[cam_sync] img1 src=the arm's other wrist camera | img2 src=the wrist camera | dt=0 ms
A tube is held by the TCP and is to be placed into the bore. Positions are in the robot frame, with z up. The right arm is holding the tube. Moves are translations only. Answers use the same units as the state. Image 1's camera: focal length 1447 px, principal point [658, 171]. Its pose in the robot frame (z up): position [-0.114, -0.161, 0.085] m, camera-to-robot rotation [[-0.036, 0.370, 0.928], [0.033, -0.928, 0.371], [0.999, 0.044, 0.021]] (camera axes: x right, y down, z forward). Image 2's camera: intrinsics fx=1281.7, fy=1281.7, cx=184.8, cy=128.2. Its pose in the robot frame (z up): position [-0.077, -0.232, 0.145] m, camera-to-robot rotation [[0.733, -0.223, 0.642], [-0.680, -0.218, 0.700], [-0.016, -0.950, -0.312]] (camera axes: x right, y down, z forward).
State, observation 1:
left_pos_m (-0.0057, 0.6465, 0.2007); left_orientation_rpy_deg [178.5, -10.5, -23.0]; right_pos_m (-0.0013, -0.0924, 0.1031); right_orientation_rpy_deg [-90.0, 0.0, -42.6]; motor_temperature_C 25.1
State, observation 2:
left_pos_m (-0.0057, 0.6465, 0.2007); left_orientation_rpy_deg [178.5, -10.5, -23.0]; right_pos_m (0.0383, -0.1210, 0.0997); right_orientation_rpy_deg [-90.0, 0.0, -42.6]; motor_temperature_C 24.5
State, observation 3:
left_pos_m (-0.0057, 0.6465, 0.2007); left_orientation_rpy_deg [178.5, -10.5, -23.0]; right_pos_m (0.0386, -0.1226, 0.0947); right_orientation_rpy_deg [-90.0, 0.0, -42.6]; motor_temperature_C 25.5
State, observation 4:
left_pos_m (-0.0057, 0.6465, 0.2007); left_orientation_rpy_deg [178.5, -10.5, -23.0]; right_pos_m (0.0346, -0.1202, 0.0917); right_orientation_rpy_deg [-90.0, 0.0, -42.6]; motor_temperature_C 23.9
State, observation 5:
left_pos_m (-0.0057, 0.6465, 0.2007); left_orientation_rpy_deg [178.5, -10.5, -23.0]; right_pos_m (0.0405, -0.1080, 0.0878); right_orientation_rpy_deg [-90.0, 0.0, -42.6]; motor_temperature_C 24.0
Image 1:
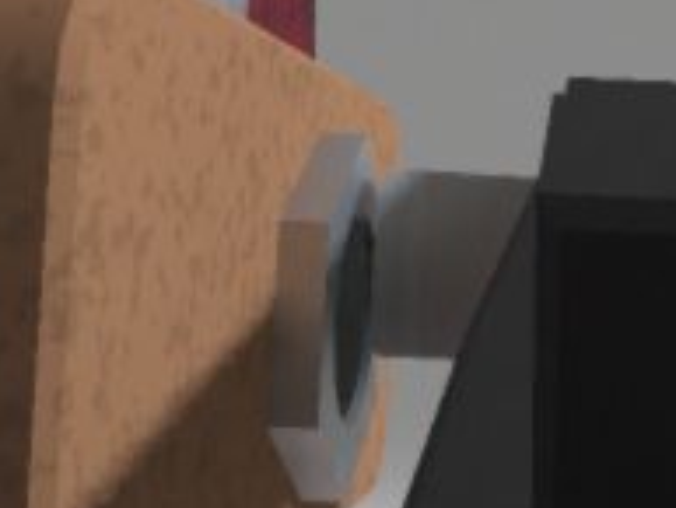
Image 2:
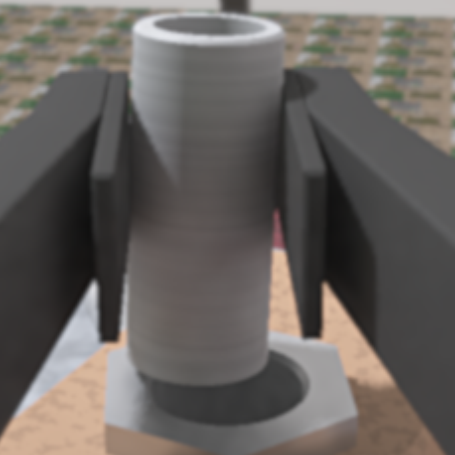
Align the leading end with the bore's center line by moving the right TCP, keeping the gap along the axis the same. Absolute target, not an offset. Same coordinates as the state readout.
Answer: (0.0404, -0.1142, 0.0878)
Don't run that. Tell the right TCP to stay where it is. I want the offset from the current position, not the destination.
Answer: (0.0000, 0.0000, 0.0000)
